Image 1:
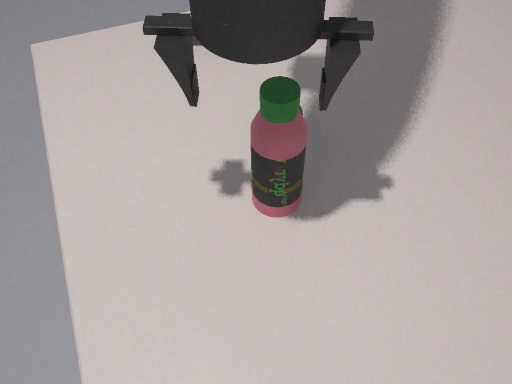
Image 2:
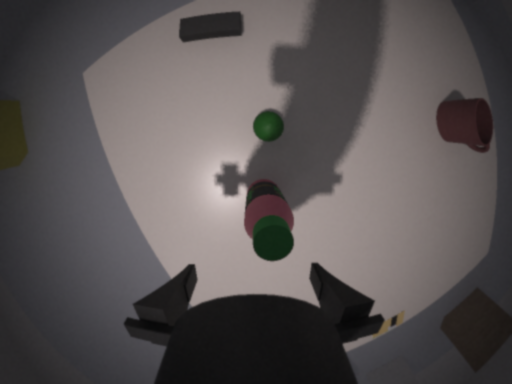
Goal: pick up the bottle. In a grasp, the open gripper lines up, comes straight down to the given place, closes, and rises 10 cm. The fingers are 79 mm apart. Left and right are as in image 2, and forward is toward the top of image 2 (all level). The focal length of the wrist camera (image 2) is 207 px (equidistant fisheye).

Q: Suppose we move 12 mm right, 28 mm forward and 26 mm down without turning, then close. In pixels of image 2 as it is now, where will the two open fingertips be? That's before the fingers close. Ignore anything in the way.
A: [216, 221] and [320, 219]

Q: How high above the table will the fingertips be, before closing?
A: 104 mm

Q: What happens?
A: It's held firmly, and lifts cleanly.

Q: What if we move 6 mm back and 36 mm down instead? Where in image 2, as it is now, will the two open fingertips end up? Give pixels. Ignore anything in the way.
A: [206, 252] and [299, 251]

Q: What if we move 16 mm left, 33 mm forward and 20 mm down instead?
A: [177, 217] and [286, 217]

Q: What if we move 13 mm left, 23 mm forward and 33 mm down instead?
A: [187, 223] and [286, 223]

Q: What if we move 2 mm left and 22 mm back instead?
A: [198, 294] and [304, 293]

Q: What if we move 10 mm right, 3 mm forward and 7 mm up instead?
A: [207, 274] and [327, 271]

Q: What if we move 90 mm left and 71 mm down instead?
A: [135, 227] and [202, 229]

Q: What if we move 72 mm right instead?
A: [299, 271] and [392, 259]

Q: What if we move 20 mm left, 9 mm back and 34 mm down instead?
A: [184, 256] and [276, 257]
